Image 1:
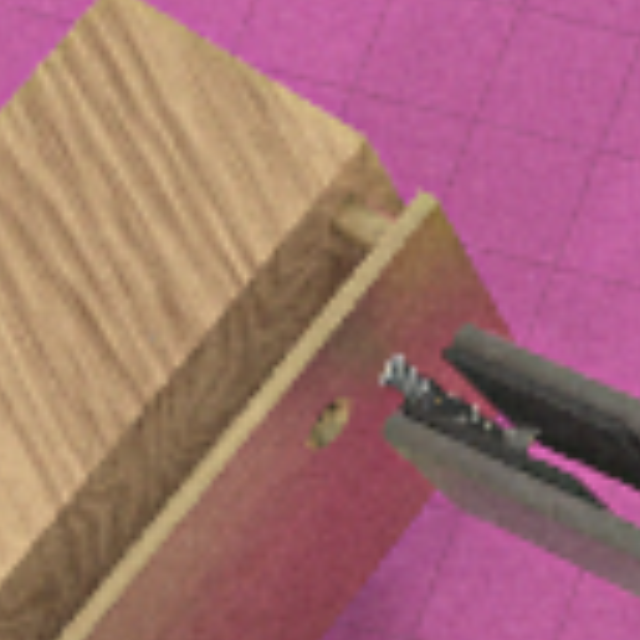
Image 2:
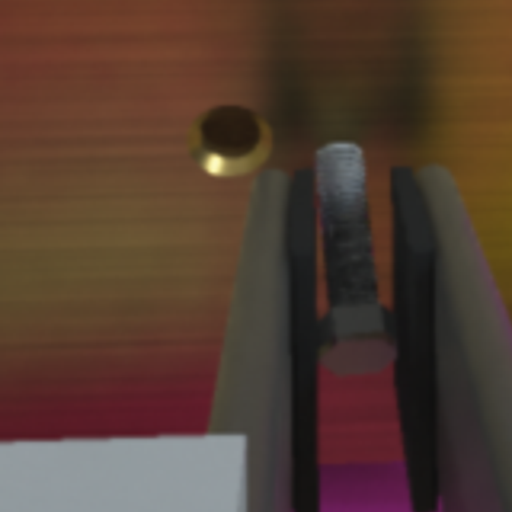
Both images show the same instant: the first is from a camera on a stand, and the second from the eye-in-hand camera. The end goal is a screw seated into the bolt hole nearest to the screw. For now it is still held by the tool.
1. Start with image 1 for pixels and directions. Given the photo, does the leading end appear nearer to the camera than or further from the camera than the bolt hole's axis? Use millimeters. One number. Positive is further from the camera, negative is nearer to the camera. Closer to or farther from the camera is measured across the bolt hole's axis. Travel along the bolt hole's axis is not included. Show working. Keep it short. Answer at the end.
Image 1: leading end at (387, 369), bolt hole at (329, 423)
Image 2: leading end at (338, 156), bolt hole at (229, 140)
Let g be the gap along the axis, d the offset away from image 1's camera, and s the offset downward in image 1
s ≈ -8.4 mm
In image 1 it looks 1.8 mm out along the axis: 0.91 g + 0.42 d = 1.8
In image 2 it looks 0.9 mm out along the axis: 0.58 g + 0.79 d + 0.2 s = 0.9
Solving: g = 0.7 mm, d = 2.7 mm
Answer: 2.7
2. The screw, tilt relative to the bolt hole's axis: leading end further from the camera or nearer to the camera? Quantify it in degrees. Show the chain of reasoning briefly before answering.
If it were straight, the screw would be seen about 66° from end-on
It's seen about 88° from end-on
Its tail end leans 88 - 66 = 22° further from the camera, so its leading end points nearer to the camera
Answer: 22° nearer
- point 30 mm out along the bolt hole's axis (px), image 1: (547, 562)
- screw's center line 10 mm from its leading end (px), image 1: (465, 417)
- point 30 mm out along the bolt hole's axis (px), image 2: (215, 401)
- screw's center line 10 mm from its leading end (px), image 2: (349, 265)
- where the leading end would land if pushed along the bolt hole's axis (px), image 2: (338, 149)
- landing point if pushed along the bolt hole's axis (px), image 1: (381, 365)
